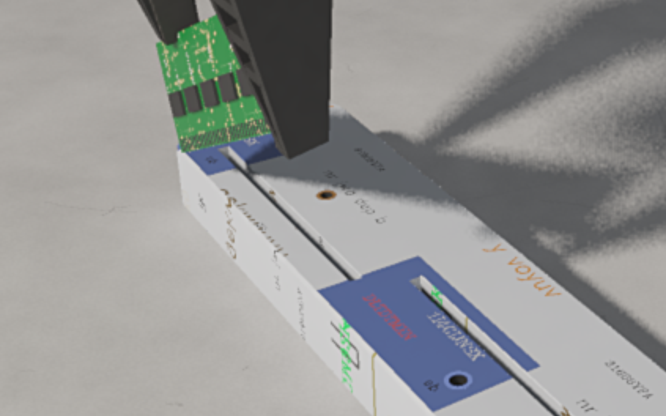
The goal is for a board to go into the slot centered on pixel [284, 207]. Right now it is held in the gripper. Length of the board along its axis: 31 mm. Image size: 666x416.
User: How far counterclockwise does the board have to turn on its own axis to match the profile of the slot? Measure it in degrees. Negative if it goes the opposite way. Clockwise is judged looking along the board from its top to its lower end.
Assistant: 0

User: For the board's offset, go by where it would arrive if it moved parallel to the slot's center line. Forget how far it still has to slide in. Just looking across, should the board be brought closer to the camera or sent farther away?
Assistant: farther away

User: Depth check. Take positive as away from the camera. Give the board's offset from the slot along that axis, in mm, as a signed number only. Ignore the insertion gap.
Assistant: -17.4

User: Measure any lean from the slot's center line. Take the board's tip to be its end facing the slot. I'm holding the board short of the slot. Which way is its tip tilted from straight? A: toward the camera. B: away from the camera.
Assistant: A

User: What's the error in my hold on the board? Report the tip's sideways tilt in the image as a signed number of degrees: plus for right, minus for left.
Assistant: 8°

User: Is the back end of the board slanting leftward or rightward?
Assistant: It slants leftward.

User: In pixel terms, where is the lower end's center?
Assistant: [233, 141]

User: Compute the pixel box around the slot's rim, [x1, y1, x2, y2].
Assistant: [217, 145, 361, 280]

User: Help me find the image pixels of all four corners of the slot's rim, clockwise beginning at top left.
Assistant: [217, 148], [228, 145], [361, 276], [349, 280]

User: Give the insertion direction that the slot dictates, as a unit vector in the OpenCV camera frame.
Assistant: [-0.07, 0.88, 0.47]

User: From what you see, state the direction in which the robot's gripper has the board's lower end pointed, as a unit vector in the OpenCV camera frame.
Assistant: [0.21, 0.98, 0.07]

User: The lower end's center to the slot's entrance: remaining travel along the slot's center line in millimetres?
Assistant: 31.2 mm

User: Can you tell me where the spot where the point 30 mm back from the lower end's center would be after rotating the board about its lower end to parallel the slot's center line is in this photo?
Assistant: [222, 32]

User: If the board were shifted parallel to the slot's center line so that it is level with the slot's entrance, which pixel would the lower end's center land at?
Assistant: [243, 245]

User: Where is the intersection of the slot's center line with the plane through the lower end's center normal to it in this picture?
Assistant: [276, 107]
